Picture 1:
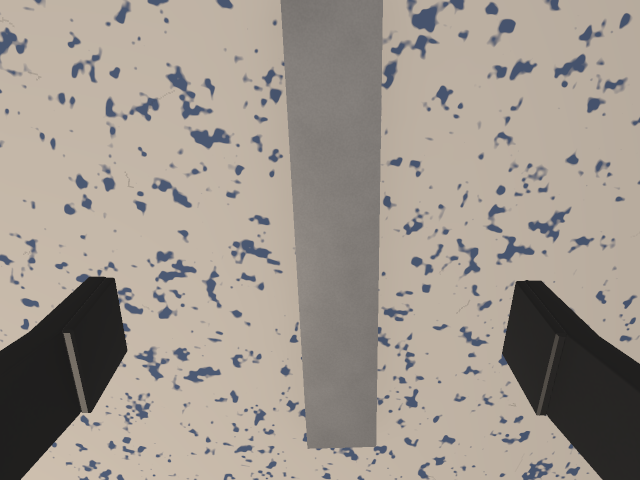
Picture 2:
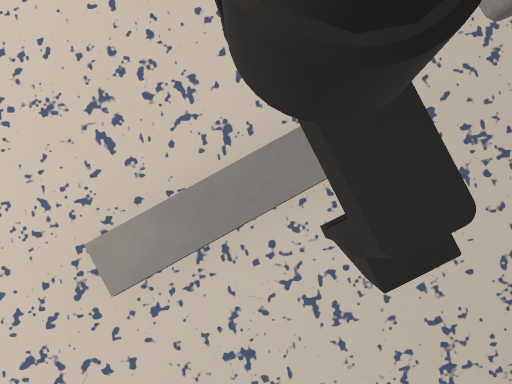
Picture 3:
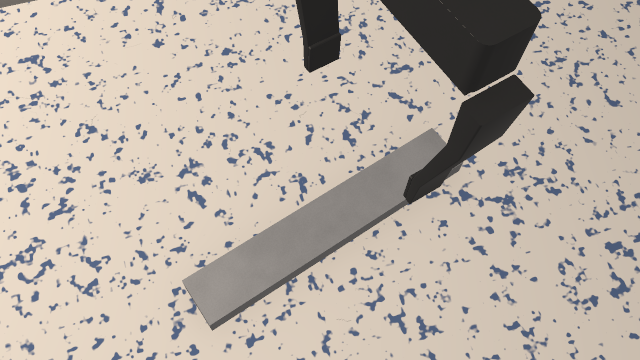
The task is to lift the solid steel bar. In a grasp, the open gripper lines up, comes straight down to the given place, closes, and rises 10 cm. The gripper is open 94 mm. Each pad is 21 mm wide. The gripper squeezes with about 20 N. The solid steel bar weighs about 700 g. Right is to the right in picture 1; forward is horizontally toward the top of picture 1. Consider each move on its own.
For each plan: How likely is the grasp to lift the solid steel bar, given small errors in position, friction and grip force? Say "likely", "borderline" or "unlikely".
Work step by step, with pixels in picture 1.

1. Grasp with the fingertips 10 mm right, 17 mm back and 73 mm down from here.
Open fingertips: (223, 250) and (462, 252)
Their height above the table: 21 mm
Way in: clear.
Between the pads: nothing. They close 8 mm short of it.
Answer: unlikely

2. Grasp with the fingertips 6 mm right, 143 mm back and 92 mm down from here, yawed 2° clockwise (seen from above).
Open fingertips: (239, 450) and (416, 454)
Their height above the table: 3 mm
Way in: clear.
Between the pads: nothing. They close 3 mm to the side of it.
Answer: unlikely

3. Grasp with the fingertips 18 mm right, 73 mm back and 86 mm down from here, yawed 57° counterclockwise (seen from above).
Open fingertips: (302, 414) and (419, 274)
Their height above the table: 8 mm
Way in: a finger hits the solid steel bar at (306, 424).
Answer: unlikely
